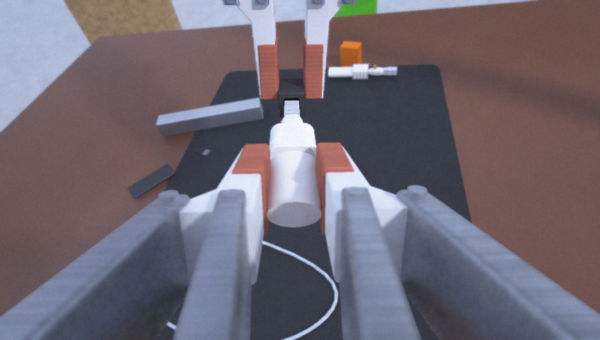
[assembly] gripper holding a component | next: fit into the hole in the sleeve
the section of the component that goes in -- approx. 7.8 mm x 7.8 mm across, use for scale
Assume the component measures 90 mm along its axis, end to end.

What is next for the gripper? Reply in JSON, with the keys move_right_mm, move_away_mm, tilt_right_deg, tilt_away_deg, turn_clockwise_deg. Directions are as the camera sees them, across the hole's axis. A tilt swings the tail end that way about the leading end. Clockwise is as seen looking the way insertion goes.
{"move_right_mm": 0.1, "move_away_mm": 0.0, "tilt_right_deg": 0, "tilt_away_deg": 0, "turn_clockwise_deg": 0}
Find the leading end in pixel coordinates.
(291, 107)
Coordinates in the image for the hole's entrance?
(291, 105)
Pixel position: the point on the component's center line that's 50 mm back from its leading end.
(292, 153)
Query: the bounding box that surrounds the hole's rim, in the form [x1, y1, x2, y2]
[283, 97, 300, 113]
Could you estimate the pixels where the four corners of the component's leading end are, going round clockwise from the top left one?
(284, 100), (298, 100), (298, 113), (284, 113)
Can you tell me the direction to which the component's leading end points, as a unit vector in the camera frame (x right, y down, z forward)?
[-0.03, -0.54, 0.84]
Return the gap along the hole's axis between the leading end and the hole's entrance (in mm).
1.9 mm
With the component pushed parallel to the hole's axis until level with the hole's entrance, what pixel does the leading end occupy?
(291, 105)
